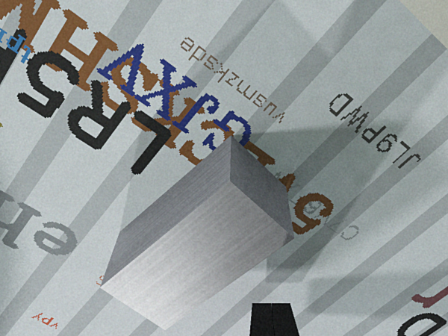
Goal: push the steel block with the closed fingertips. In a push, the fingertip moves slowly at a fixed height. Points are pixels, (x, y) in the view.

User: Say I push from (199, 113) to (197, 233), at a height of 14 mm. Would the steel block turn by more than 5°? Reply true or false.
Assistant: true
